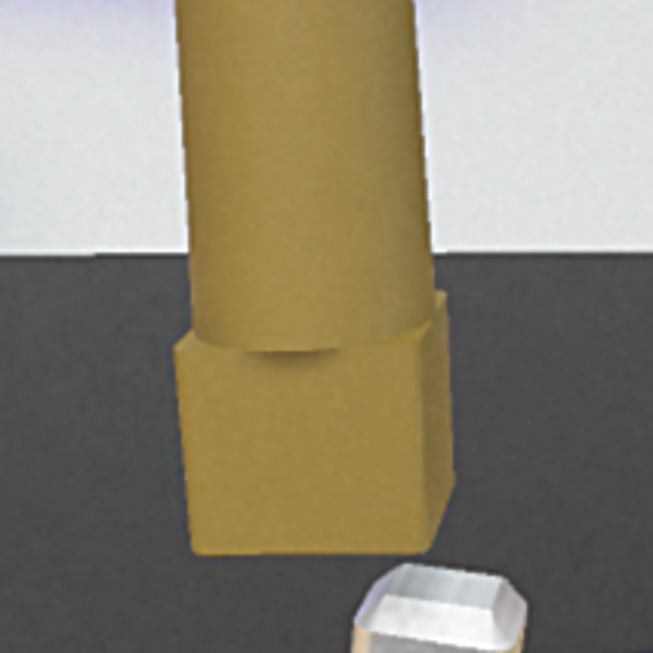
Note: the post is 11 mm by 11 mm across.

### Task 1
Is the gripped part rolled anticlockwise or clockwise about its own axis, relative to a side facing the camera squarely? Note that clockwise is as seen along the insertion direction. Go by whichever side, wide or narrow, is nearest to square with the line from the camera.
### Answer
Clockwise
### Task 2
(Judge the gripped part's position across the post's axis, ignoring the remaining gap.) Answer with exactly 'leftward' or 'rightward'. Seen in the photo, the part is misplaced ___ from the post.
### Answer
leftward
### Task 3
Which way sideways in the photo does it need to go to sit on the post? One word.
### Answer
right
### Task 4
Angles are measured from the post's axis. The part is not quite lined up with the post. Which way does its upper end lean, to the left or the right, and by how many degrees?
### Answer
To the left, 9°
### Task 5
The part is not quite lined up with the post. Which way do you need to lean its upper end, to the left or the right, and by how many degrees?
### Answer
To the right, 9°
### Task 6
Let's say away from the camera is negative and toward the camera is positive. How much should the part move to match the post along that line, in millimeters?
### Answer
+1.4 mm
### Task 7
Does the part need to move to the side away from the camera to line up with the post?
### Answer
No
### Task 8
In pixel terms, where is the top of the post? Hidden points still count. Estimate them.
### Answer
(445, 586)
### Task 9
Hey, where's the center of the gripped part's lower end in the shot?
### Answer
(327, 519)
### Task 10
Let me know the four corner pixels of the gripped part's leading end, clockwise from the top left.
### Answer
(238, 487), (456, 483), (428, 556), (188, 558)
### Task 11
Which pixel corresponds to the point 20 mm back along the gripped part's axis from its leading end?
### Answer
(308, 230)
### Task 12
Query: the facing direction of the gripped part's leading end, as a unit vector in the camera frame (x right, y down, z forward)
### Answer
[0.08, 0.92, 0.38]
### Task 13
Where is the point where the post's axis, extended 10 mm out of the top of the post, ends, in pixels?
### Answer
(462, 447)
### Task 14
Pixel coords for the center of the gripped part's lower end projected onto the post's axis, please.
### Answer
(451, 538)
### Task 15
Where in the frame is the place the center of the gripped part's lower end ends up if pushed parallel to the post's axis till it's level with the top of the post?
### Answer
(323, 566)
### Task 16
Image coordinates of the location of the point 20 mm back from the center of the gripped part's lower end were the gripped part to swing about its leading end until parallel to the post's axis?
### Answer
(354, 230)
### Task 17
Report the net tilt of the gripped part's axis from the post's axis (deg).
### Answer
9
